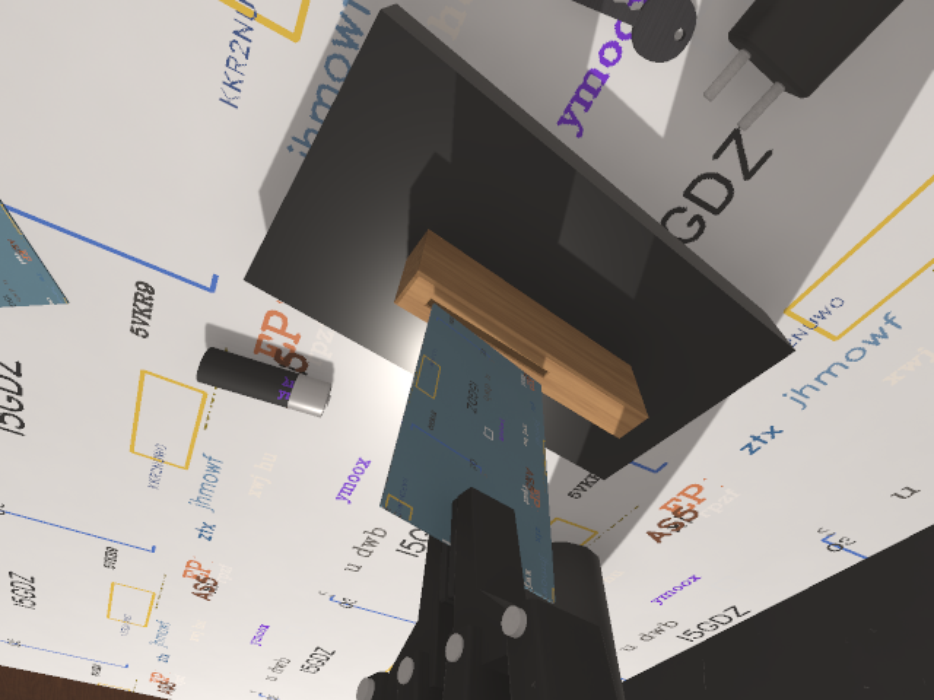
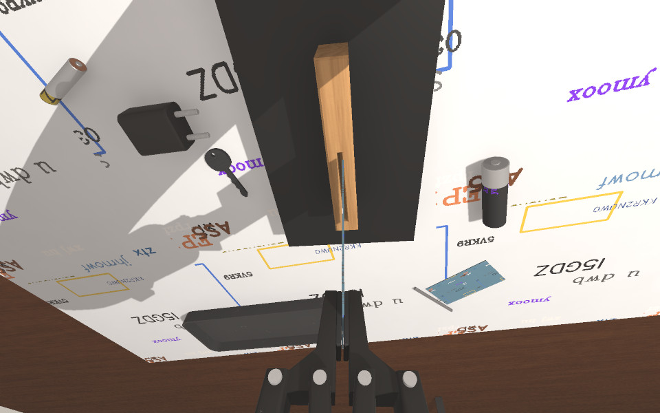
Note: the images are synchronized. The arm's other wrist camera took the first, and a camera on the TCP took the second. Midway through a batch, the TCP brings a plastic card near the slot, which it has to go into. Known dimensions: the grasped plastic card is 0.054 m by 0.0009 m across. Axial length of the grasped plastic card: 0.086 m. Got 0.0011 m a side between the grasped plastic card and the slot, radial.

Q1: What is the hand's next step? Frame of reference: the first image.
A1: Tilt the plastic card's back end 2.2° right, pivoting on its tip. Roll it 4.7° counterclockwise, as seen from its back end. Then push it straight in.
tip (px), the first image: (489, 346)
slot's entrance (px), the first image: (490, 340)
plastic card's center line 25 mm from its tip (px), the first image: (486, 389)
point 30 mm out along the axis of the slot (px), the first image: (489, 393)
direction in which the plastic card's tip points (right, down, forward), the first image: [0.08, -0.59, 0.81]
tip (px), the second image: (342, 194)
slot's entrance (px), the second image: (342, 190)
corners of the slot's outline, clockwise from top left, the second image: (336, 153), (341, 152), (347, 221), (343, 222)
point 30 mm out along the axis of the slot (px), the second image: (342, 221)
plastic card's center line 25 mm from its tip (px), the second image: (342, 222)
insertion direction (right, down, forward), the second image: [0.01, -0.65, 0.76]
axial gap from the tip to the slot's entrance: 4 mm
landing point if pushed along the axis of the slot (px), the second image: (342, 191)
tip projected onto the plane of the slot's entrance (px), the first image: (489, 339)
